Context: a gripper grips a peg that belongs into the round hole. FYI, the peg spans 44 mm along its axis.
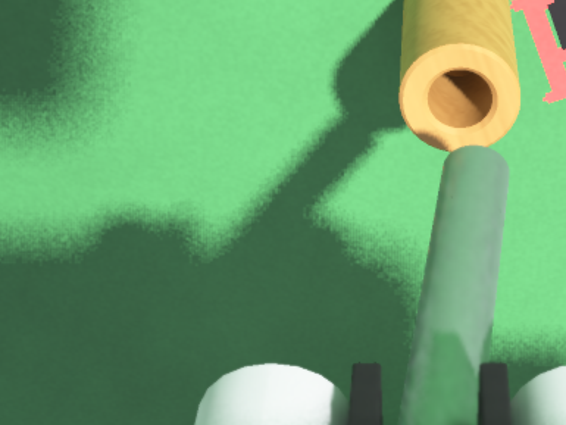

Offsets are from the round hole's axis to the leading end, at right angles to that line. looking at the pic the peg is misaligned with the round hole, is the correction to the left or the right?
to the left
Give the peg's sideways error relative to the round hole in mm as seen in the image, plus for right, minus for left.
+1.3 mm
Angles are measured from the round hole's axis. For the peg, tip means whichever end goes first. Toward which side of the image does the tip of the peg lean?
Right
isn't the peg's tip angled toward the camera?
yes
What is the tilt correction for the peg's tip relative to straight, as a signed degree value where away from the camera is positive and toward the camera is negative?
+7°
